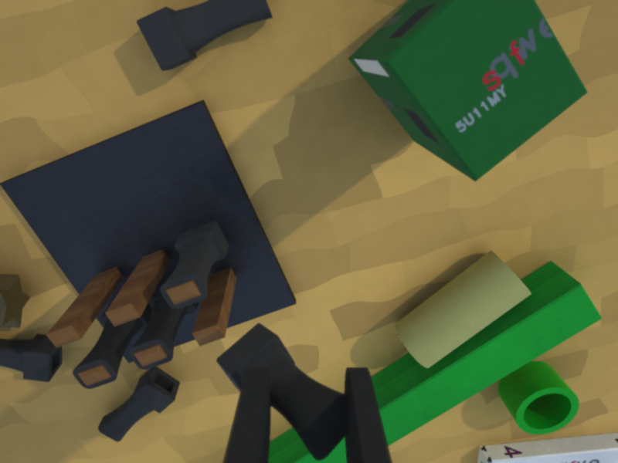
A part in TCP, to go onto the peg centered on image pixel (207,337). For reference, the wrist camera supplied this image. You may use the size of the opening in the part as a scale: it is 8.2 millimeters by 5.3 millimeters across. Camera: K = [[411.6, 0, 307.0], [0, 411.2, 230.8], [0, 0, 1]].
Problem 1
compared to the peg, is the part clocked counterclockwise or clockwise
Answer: counterclockwise
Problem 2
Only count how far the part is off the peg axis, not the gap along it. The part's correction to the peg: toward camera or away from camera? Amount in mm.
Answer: Away from camera, 7 mm.
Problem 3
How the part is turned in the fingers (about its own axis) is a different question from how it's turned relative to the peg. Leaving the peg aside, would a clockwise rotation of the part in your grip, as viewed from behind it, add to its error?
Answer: No
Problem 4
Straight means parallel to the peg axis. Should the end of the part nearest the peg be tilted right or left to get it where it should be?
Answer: right
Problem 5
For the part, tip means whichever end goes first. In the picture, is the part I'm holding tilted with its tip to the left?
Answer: Yes
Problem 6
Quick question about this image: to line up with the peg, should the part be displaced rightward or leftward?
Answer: It should be displaced leftward.
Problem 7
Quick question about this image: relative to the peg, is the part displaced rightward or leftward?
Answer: It's displaced rightward.
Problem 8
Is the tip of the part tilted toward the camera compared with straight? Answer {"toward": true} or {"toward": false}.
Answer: {"toward": false}
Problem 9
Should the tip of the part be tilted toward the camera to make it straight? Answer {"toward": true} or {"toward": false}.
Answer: {"toward": true}
